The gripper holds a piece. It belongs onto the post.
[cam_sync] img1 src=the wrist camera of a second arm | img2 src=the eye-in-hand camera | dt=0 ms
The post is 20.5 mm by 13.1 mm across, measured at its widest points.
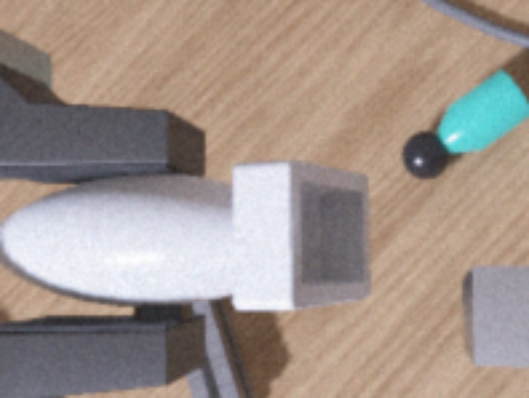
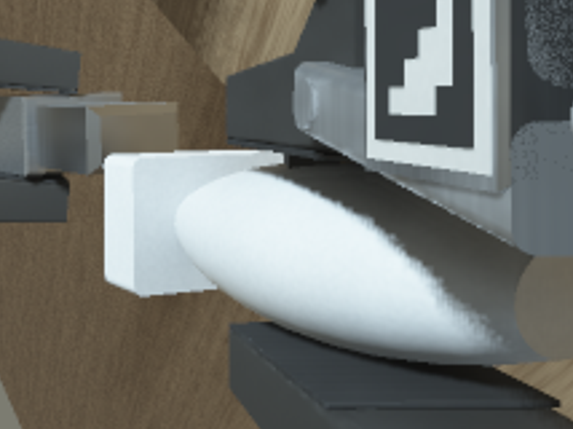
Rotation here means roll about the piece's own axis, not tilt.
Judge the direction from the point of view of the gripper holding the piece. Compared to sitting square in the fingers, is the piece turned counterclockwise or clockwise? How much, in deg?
0.0 deg
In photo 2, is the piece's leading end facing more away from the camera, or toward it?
away
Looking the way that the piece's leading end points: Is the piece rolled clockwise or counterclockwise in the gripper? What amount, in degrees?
0.0 deg
